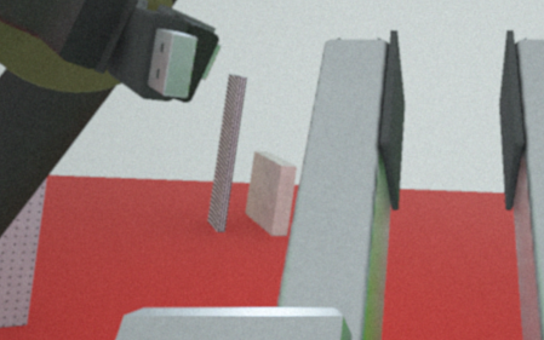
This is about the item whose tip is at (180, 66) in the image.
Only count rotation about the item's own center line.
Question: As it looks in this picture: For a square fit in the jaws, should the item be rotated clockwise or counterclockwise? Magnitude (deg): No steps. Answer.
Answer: 14.1° clockwise
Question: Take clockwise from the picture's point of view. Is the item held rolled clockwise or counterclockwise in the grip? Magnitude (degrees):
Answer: 14.1° counterclockwise
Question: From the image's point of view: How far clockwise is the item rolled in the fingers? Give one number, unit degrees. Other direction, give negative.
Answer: -14.1
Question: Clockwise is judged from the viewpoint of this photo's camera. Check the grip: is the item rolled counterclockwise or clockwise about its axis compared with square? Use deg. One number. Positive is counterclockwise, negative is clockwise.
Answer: 14.1
